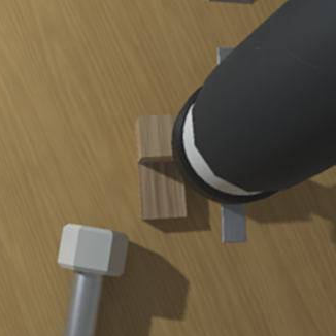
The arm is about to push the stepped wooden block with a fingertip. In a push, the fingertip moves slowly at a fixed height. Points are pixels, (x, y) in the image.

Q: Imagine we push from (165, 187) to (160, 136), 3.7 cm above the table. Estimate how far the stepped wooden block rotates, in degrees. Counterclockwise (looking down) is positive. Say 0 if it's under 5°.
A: 0
